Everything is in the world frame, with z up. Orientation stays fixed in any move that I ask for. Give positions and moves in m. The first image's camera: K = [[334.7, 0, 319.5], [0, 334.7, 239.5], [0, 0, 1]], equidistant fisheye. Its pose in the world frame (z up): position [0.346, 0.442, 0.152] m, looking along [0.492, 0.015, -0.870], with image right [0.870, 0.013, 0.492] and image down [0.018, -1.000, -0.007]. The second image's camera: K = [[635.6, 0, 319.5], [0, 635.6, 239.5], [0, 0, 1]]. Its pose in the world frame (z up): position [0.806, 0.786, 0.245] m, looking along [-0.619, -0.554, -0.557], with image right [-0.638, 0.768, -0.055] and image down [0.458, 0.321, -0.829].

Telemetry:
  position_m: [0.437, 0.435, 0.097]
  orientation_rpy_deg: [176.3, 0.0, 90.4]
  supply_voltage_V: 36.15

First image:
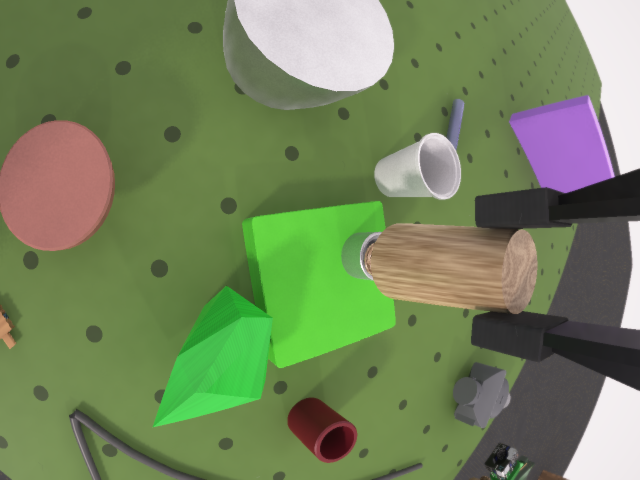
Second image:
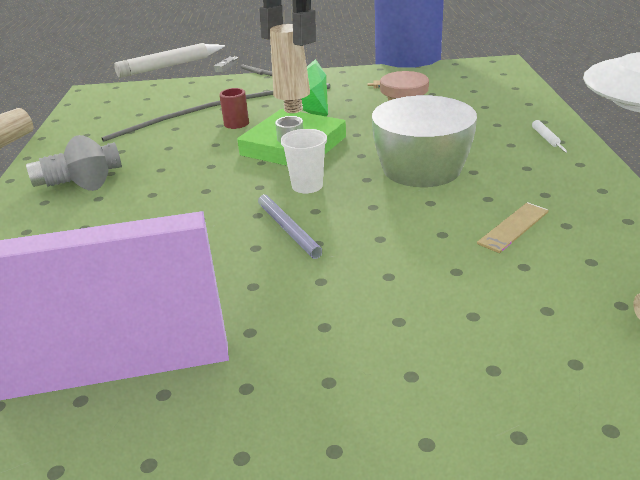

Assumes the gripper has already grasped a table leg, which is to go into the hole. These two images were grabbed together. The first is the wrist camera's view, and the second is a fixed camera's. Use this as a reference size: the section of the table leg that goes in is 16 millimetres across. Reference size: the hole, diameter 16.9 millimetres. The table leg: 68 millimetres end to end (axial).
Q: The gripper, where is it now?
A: [0.437, 0.435, 0.097]
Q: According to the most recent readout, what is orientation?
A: [176.3, 0.0, 90.4]
